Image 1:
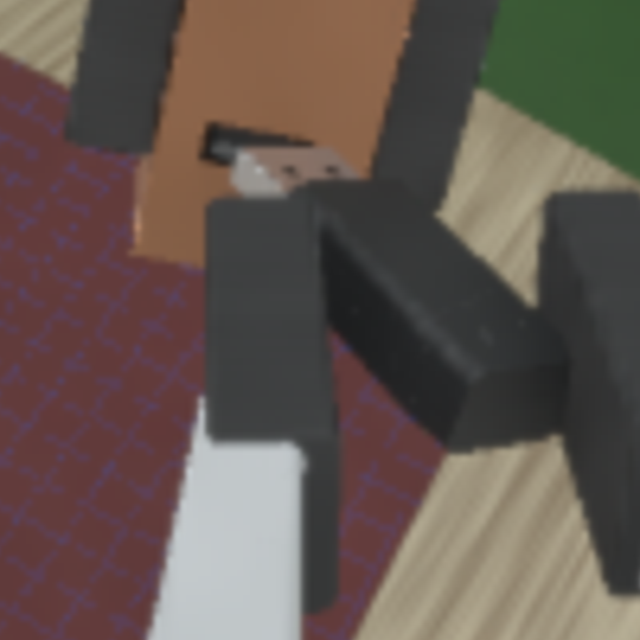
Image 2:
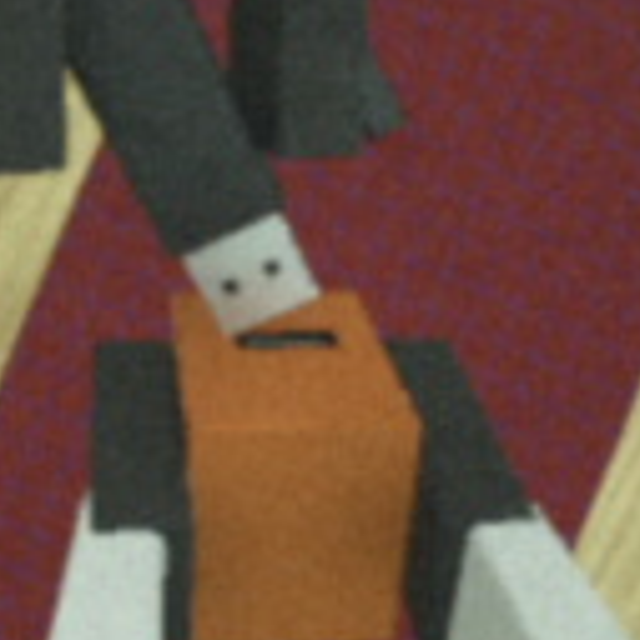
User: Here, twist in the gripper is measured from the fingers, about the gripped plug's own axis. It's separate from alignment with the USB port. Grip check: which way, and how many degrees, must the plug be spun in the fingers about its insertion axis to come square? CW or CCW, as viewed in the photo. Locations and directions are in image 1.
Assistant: CCW 16.9°

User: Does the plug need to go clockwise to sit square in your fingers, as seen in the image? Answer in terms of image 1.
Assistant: No

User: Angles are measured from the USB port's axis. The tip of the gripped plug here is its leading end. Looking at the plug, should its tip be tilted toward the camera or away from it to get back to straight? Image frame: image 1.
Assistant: away

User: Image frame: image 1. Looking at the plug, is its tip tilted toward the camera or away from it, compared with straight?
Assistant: toward

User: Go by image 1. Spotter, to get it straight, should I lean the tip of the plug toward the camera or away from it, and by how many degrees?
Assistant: Away from the camera, 11.9°

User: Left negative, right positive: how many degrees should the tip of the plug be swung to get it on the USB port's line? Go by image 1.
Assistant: 24.5°

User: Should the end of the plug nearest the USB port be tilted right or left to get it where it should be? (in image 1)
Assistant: right

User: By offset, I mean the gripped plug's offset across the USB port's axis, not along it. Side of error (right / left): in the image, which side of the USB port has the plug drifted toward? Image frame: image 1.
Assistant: Right

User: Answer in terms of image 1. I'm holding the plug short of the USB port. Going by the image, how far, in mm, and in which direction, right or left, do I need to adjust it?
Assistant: 2.5 mm, left

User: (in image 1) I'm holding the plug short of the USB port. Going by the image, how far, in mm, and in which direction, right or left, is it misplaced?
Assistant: 2.5 mm, right
